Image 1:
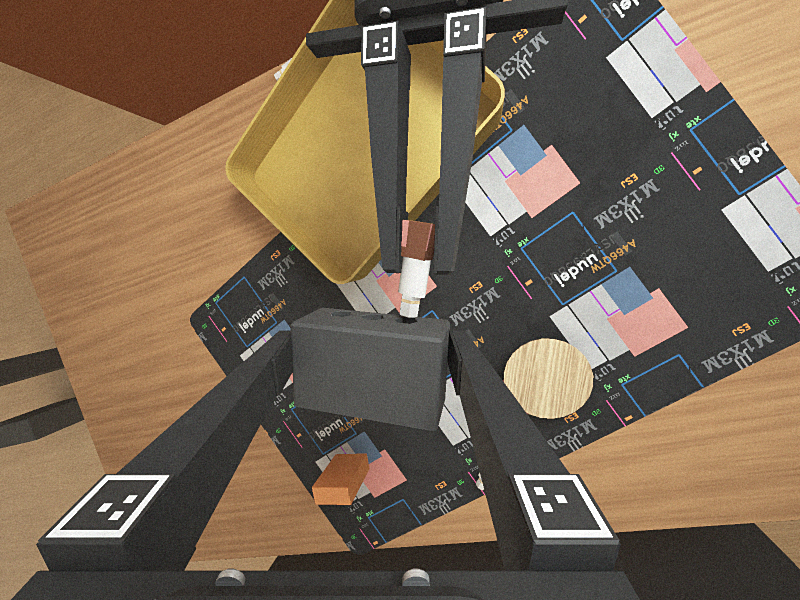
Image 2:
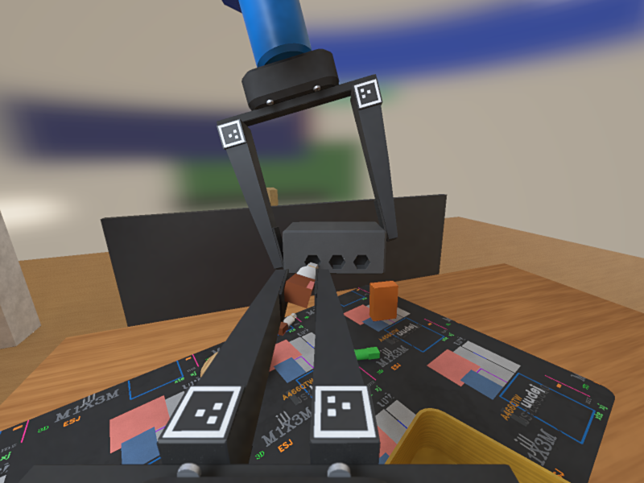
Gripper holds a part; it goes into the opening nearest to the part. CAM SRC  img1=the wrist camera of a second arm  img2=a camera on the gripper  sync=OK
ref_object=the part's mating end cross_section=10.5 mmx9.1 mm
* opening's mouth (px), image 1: (406, 320)
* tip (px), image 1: (408, 314)
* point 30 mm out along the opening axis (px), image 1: (408, 260)
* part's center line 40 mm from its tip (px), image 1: (420, 236)
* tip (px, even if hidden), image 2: (312, 268)
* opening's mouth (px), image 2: (312, 262)
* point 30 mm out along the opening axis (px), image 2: (308, 276)
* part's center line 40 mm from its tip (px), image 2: (299, 290)
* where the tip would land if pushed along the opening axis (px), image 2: (312, 268)
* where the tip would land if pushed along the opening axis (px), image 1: (408, 317)
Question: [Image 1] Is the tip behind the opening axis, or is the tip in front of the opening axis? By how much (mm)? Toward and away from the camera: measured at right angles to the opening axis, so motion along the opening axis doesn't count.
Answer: behind, 4.4 mm
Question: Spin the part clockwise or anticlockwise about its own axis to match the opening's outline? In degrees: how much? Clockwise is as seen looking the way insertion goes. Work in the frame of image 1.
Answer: anticlockwise, 16 degrees
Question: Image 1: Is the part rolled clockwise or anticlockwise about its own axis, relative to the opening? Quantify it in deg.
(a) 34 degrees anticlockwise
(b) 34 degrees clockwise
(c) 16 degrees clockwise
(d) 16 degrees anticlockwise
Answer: c
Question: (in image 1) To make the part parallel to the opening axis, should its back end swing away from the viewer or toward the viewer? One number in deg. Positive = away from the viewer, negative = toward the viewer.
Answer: 1
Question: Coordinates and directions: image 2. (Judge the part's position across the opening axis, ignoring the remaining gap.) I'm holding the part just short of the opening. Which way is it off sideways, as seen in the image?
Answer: Right.
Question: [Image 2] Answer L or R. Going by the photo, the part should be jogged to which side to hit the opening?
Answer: L
